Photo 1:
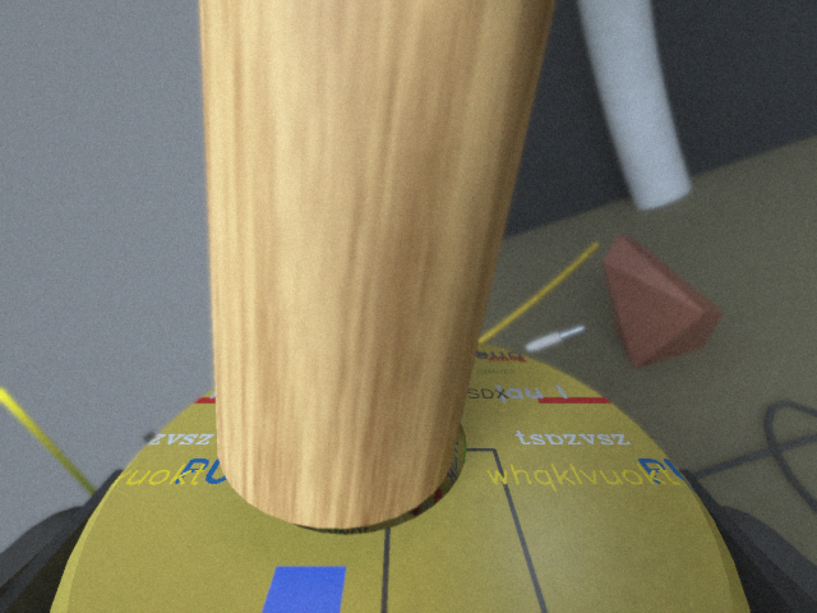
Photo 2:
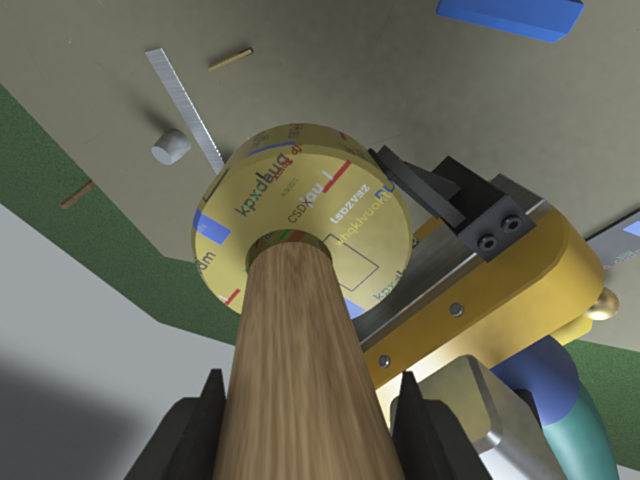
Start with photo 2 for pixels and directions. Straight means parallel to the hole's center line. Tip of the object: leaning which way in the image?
Left
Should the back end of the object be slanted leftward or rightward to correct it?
It should be slanted leftward.
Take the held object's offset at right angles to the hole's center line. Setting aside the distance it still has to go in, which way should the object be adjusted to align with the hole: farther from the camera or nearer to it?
Nearer
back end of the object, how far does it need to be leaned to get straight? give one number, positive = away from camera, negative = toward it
+7°
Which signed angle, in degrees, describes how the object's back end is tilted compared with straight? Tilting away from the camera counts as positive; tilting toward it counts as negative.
-7°
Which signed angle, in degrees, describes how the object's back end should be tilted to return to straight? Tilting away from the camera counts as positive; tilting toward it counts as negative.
+7°
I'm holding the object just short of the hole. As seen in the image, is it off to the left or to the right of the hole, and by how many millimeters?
To the right, 1.0 mm
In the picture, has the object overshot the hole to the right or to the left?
It has overshot to the right.
